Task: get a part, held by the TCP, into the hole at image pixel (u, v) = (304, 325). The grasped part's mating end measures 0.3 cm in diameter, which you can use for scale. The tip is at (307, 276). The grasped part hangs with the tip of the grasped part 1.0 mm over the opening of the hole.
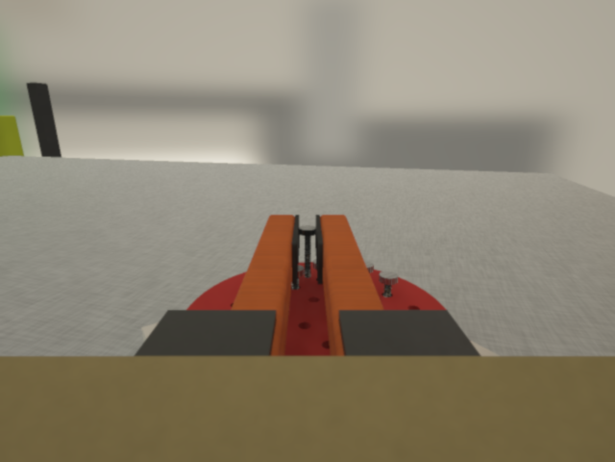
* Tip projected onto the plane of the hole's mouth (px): (307, 278)
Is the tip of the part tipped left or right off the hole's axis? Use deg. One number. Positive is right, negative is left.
0
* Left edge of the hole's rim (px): (298, 325)
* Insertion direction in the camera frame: [0.00, 0.96, 0.29]
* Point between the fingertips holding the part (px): (307, 230)
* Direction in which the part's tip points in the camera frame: [0.00, 0.96, 0.29]
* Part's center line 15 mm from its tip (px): (307, 243)
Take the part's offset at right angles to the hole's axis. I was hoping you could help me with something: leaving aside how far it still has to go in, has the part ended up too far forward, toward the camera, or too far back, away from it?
back
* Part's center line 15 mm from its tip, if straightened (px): (307, 243)
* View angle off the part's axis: 66°
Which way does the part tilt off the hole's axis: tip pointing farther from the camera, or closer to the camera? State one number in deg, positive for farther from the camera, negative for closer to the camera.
0
